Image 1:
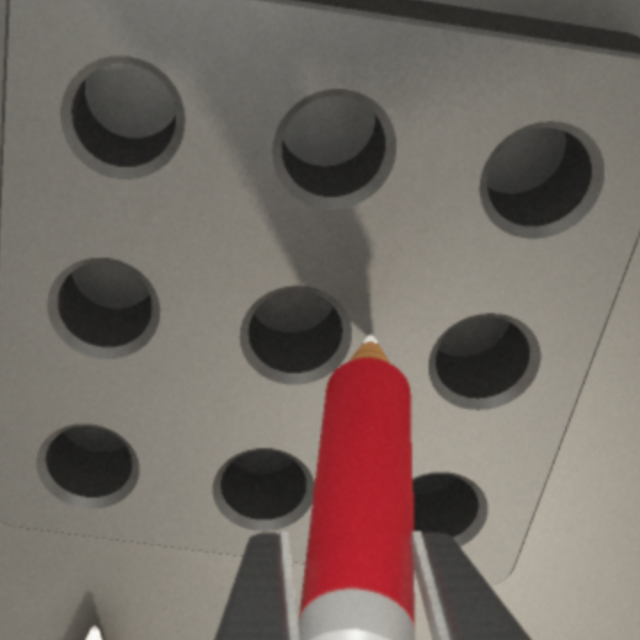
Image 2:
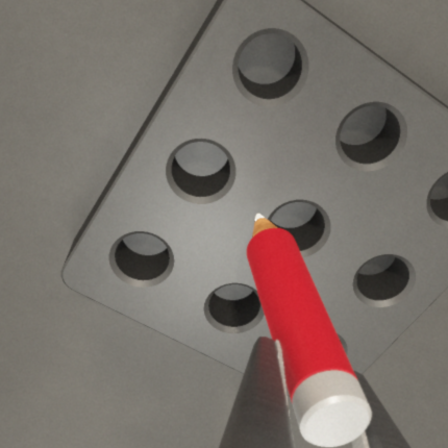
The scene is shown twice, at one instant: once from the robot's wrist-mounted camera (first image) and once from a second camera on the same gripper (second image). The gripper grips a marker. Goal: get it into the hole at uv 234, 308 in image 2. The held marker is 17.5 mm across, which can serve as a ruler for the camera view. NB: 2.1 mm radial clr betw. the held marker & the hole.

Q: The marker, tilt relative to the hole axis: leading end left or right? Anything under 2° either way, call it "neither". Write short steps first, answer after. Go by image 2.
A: Leading end at (258,215)
50 mm back along its center line: (287,294)
If it were straight, that would be at (269,288)
The difference has a component of 18.2 px right
At about 3.26 px/mm, that's 18.2 / 3.26 = 5.6 mm
Its tail end leans asin(5.6 / 50) = 6° that way, so its leading end points left
=> Left
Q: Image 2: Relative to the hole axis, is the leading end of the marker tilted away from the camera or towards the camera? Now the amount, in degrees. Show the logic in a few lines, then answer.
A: If it were straight, the marker would be seen about 27° from end-on
It's seen about 31° from end-on
Its tail end leans 31 - 27 = 4° away from the camera, so its leading end points towards the camera
=> 4° towards
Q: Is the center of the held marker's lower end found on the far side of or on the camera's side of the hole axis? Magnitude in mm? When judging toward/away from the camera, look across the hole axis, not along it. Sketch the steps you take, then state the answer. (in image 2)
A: Image 2: leading end at (258,215), hole at (234,308)
Image 1: leading end at (370,338), hole at (334,150)
Let g be the gap along the axis, d the offset away from image 2's camera, and s the offset to the right in image 2
s ≈ 12.9 mm
In image 2 it looks -34.5 mm out along the axis: 0.58 g + 0.82 d - 0.04 s = -34.5
In image 1 it looks 42.5 mm out along the axis: 0.32 g - 0.92 d + 0.24 s = 42.5
Solving: g = 1.3 mm, d = -42.4 mm
=> 42.4 mm to the camera's side
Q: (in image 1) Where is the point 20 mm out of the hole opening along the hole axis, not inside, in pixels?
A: (342,184)
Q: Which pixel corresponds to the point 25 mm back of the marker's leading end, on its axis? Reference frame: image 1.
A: (367,396)
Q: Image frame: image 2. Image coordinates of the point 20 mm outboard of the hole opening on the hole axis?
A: (236,338)
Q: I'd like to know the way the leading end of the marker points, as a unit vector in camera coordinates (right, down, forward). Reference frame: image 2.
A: [-0.14, -0.54, 0.83]
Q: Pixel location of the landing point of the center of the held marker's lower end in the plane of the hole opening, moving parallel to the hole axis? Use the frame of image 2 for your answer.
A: (258,214)
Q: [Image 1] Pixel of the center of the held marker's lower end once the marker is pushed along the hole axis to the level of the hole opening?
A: (370,336)
